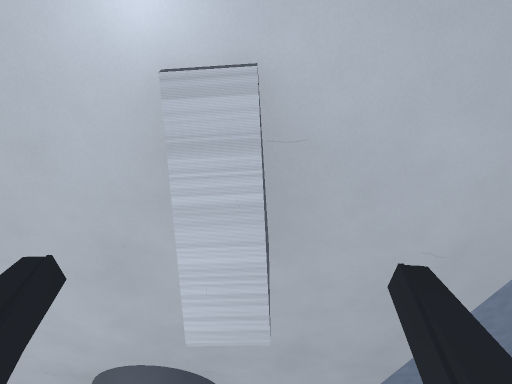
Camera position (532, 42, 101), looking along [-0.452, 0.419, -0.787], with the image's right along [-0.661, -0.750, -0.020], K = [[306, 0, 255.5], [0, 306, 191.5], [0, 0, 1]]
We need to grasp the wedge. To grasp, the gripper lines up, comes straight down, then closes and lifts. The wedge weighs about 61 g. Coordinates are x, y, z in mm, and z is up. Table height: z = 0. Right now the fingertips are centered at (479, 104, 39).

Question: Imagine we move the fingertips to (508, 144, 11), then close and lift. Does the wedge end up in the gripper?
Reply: No.

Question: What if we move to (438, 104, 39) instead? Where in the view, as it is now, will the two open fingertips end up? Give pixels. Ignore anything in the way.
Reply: (162, 318) and (441, 326)
